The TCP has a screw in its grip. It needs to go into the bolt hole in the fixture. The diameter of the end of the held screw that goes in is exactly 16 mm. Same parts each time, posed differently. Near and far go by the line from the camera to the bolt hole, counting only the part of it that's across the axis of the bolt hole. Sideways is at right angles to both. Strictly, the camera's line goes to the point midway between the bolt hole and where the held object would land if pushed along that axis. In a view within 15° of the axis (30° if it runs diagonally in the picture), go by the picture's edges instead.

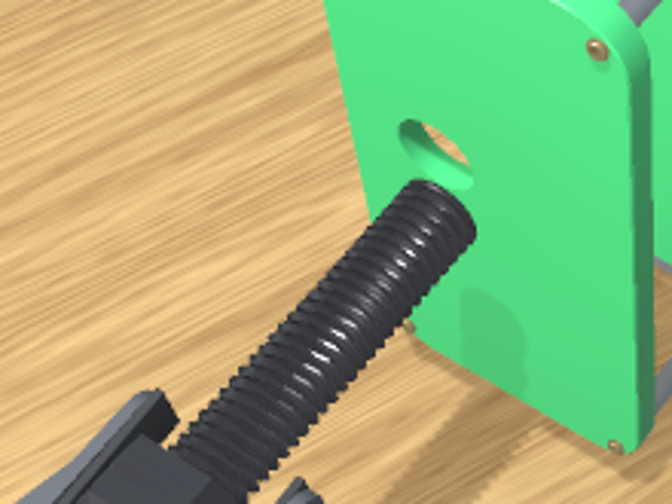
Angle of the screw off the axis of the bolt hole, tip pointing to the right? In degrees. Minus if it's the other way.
0

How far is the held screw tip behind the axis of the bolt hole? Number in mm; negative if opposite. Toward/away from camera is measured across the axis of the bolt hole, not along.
-12.3
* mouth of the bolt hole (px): (435, 155)
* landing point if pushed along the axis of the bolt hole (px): (486, 160)
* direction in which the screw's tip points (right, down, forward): [0.55, -0.71, 0.44]

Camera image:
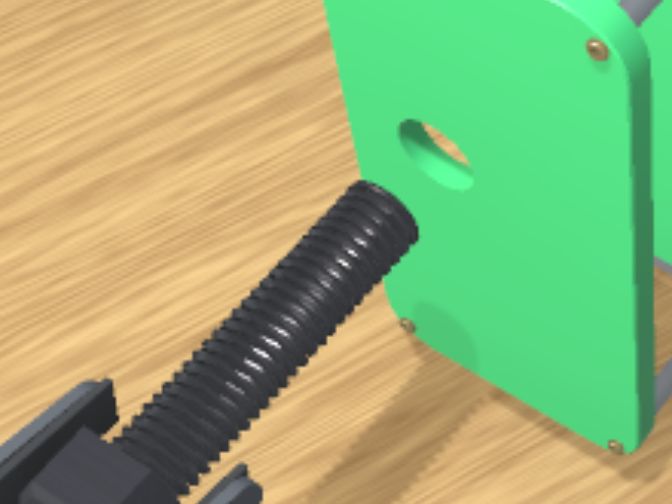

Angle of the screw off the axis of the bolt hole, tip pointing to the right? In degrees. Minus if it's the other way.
0
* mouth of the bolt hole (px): (435, 155)
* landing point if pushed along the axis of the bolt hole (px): (436, 155)
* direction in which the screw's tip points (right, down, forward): [0.55, -0.70, 0.44]
